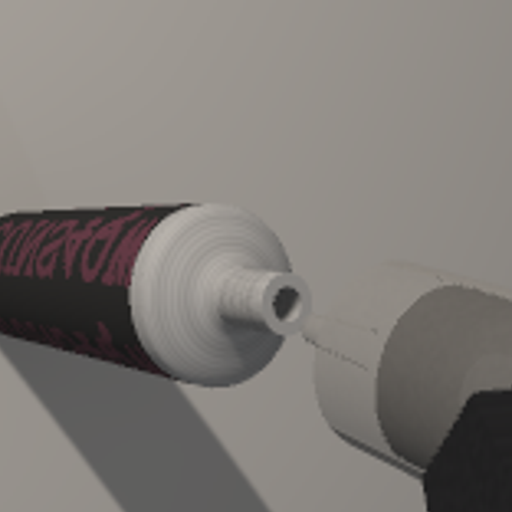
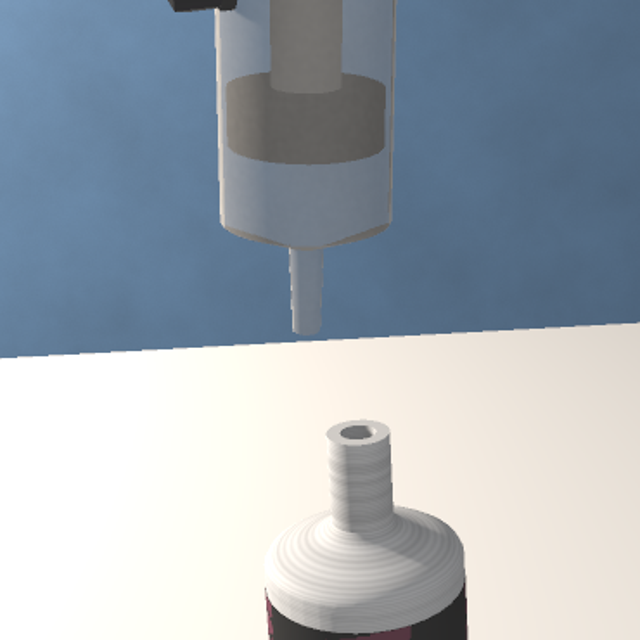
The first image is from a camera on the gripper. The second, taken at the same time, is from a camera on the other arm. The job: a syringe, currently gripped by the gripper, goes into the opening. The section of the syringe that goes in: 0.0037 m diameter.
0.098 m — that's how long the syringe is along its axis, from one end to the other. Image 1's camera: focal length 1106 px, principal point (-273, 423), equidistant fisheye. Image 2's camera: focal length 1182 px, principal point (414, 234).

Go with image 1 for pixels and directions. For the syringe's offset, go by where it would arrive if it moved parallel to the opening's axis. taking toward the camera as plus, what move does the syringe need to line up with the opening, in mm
-6 mm
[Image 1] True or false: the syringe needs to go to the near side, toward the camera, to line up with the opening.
False
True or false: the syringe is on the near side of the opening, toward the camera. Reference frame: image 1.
True
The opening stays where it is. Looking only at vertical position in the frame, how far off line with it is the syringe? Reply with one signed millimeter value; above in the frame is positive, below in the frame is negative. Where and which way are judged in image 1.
-2 mm
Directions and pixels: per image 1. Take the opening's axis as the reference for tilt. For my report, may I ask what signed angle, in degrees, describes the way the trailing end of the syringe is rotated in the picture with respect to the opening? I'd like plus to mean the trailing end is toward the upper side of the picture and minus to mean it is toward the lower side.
-6°
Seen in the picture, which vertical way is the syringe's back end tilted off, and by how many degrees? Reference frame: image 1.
Down, 6°
